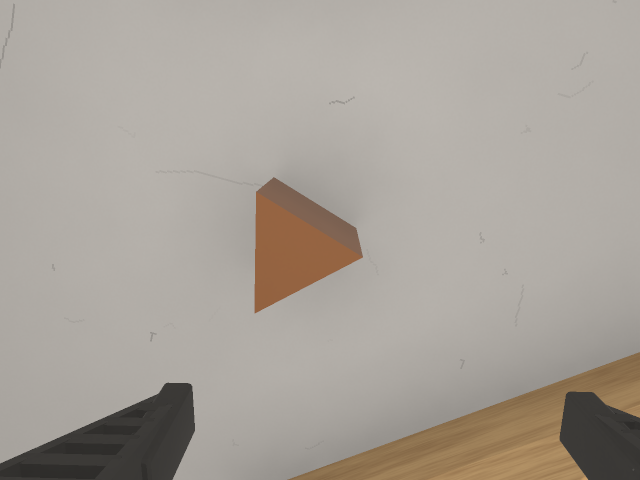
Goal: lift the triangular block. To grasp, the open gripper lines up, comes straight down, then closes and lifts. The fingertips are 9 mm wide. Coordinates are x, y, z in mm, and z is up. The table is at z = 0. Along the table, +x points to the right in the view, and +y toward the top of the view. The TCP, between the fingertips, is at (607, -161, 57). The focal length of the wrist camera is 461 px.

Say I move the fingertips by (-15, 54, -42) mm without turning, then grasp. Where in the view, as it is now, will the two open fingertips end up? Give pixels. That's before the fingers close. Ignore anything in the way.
(174, 143) and (457, 146)

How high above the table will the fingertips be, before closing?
15 mm

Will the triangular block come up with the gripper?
No

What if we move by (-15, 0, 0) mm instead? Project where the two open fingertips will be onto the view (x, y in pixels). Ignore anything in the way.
(125, 406) and (489, 414)

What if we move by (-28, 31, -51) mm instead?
(146, 219) and (399, 222)

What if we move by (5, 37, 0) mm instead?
(209, 238) and (613, 244)
